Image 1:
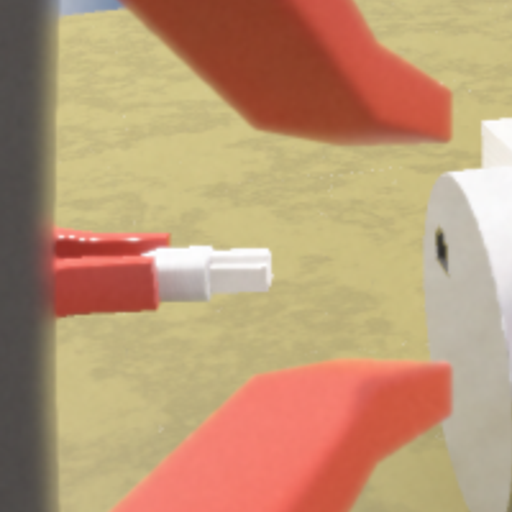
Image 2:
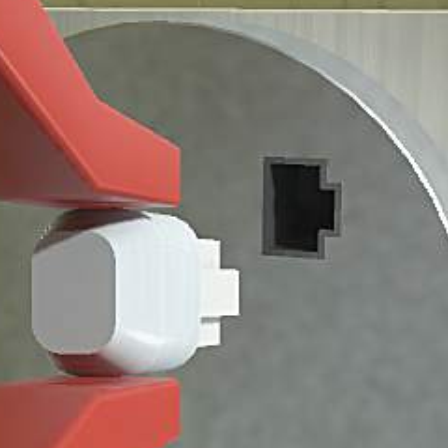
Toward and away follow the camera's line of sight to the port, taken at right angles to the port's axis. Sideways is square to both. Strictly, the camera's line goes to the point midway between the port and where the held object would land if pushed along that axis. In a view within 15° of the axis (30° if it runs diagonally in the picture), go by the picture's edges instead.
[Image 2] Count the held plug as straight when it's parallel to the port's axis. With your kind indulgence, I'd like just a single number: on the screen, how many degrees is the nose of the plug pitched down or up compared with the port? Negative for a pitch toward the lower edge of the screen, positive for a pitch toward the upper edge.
-9°
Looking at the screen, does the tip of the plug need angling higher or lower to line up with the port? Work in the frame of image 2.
Higher
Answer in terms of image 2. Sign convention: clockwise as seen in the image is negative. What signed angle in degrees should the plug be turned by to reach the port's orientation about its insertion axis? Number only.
-4
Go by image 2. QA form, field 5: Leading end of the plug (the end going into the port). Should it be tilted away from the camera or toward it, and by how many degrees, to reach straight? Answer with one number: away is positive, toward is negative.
-7°
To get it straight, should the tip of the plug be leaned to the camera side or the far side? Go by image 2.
Lean it 7° to the camera side.
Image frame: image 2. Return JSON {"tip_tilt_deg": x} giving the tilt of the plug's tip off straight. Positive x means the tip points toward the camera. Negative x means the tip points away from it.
{"tip_tilt_deg": -7}
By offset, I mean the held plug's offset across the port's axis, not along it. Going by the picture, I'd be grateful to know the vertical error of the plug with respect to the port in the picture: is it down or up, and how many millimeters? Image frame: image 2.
Down, 3.6 mm
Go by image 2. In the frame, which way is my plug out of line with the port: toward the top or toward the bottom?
bottom
